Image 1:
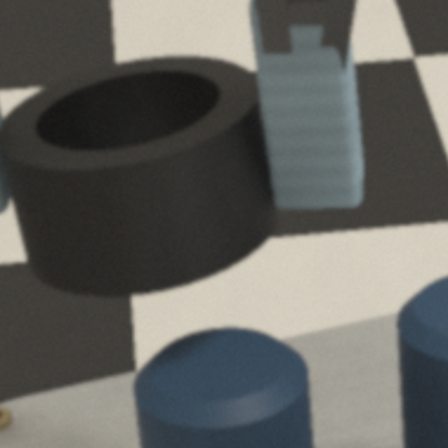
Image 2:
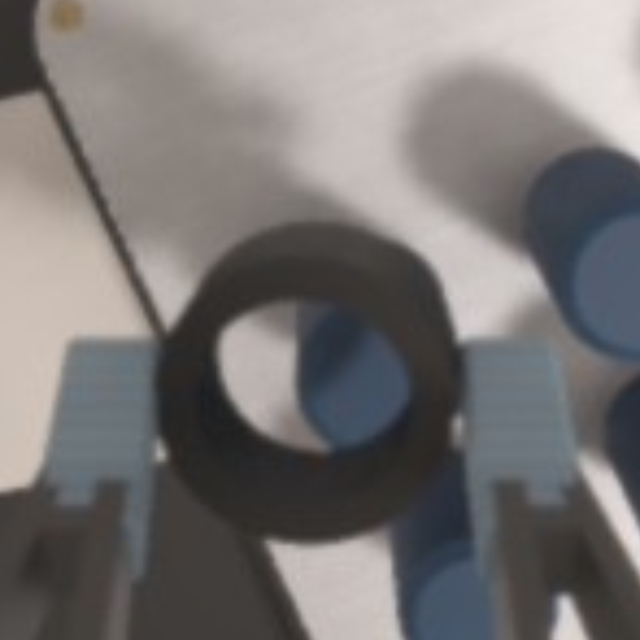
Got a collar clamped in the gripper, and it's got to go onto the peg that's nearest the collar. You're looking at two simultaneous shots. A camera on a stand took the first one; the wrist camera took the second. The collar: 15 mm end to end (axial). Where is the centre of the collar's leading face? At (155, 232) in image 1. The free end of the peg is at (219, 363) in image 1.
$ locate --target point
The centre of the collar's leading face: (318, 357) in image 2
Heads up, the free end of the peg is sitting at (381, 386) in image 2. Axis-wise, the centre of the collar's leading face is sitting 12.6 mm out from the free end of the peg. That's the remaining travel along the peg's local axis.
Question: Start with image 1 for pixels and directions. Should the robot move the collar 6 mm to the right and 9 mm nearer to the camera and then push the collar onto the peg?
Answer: Not yet. Swing the collar's rear end 6° to the right, pivoting on its leading end. Then make that move, and push it straight on.

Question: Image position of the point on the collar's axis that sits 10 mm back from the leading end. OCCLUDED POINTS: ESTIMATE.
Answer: (137, 152)

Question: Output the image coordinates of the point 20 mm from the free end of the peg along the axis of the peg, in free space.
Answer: (204, 202)

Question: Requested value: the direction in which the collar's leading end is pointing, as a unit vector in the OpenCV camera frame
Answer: [0.15, 0.90, 0.40]

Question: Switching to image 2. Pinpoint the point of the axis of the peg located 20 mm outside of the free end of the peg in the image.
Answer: (389, 449)

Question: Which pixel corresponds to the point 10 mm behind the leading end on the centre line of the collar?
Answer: (308, 387)

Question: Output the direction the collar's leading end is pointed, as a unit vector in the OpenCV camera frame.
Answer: [0.10, -0.33, 0.94]

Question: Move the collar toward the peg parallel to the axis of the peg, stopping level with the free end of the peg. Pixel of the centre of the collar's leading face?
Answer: (317, 323)

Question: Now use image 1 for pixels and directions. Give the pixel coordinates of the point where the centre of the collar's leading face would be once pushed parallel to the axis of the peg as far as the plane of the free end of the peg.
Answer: (165, 329)
